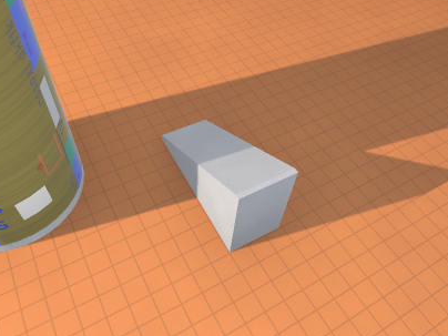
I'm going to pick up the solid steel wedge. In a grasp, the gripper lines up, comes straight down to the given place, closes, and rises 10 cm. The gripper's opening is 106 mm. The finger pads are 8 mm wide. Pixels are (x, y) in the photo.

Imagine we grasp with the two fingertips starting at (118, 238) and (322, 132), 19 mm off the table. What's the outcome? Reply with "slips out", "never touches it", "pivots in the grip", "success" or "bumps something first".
success
